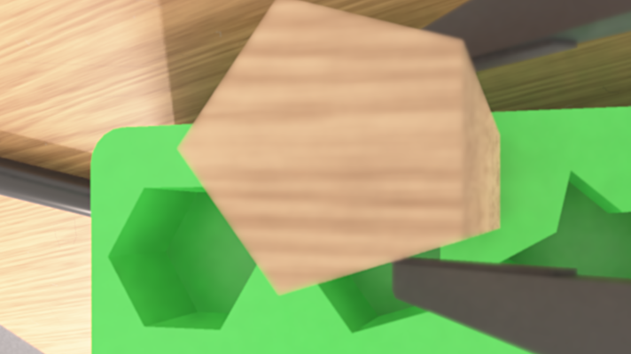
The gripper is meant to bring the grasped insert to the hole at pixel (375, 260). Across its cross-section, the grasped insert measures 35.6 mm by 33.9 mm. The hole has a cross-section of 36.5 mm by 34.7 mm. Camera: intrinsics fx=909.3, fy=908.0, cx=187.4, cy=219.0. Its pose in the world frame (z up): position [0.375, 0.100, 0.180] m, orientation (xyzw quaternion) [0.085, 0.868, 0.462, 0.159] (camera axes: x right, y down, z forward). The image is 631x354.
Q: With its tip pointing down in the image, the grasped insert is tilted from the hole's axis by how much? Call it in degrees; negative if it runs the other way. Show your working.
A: Tip at (433, 182)
50 mm back along its center line: (406, 172)
If it were straight, that would be at (406, 172)
The difference has a component of 0.3 px down in the image
At about 5.27 px/mm, that's 0.3 / 5.27 = 0.1 mm
Its tail end leans asin(0.1 / 50) = 0° that way
Answer: 0
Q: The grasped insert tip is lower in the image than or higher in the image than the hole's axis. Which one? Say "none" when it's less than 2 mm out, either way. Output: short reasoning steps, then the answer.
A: Tip at (433, 182), hole at (375, 260)
Gap along the axis ≈ 1.2 mm
Pushed straight in, it lands at (433, 182)
Its miss has a component of 78.5 px up in the image
Scale that way ≈ 4.08 px/mm
Offset = 78.5 / 4.08 = 19.2 mm
Answer: higher
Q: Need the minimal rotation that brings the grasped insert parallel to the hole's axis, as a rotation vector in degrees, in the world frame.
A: [0, 0, 0]
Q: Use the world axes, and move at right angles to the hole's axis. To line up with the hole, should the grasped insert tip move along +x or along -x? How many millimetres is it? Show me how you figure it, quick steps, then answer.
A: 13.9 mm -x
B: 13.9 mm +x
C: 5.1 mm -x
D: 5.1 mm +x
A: Move right ≈ -13.9 mm, along [-1.00, 0.00, 0.00]
Move down in the image ≈ 19.2 mm, along [0.00, 0.56, 0.83]
x: -13.9 × -1.0 + 19.2 × 0.0 = 13.9 mm
Answer: B
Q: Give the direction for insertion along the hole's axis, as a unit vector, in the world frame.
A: [0.00, 0.83, -0.56]
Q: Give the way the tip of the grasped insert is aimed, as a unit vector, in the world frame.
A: [0.00, 0.83, -0.56]
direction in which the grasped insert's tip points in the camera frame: [0.36, 0.00, 0.93]
